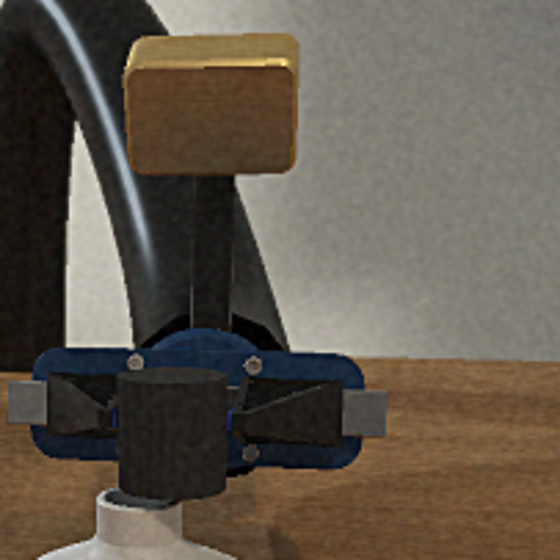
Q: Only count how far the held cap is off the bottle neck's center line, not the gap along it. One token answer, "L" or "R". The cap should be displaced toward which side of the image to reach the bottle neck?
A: L
